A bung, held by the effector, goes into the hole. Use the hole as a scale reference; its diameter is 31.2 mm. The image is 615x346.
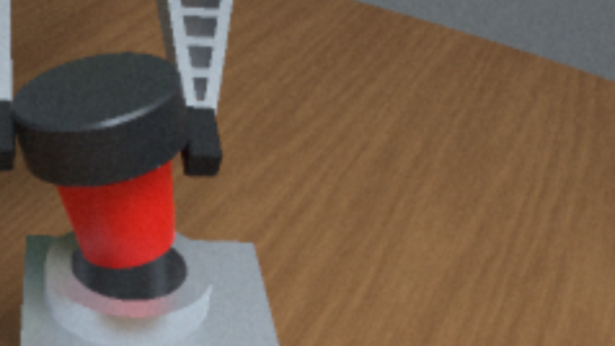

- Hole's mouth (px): (129, 265)
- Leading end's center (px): (128, 240)
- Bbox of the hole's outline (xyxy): [71, 233, 187, 300]
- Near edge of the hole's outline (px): (126, 300)
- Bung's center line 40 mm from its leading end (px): (99, 107)
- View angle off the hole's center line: 55.1°
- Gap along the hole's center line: 0.5 cm
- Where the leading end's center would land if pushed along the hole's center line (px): (127, 254)
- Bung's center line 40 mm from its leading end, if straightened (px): (139, 106)
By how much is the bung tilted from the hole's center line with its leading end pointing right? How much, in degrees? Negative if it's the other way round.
14.5
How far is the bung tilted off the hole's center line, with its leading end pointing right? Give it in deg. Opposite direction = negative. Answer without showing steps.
14.5
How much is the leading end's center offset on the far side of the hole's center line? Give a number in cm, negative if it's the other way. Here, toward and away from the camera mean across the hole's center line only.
0.5
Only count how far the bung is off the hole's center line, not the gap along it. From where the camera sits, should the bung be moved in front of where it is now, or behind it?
in front
